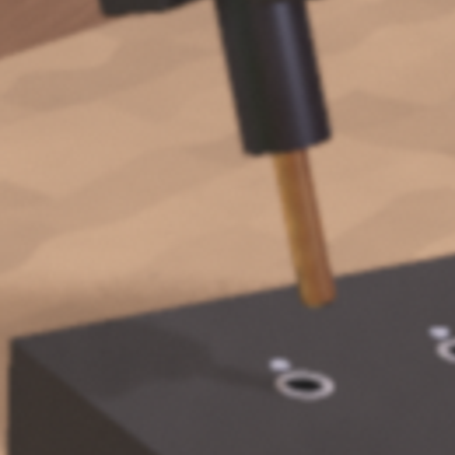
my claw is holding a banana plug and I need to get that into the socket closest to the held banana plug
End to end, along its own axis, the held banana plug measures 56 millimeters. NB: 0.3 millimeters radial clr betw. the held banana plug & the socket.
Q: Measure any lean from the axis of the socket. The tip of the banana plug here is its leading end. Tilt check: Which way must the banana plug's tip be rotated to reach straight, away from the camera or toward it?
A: The tip must be rotated 9° away from the camera.
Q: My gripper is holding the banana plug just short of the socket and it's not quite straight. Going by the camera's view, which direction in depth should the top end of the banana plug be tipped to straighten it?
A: Toward the camera
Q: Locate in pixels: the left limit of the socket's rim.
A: (283, 383)
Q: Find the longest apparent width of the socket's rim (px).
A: 41 px
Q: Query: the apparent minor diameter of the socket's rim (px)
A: 17 px
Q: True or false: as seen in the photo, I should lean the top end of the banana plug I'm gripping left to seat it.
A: False
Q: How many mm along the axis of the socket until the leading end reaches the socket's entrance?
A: 10.4 mm
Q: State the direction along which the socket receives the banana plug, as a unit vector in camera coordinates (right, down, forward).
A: [-0.01, 0.96, 0.28]
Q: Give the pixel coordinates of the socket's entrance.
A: (304, 385)
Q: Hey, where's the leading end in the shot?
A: (319, 304)
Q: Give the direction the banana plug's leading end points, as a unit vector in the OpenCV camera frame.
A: [0.20, 0.98, 0.09]
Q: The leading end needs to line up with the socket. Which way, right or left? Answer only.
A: left
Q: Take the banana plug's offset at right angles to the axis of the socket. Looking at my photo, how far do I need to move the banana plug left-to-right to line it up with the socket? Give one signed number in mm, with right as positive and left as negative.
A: -1.2 mm
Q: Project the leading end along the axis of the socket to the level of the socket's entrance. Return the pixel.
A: (314, 391)
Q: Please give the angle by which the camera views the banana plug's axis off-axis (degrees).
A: 77 degrees
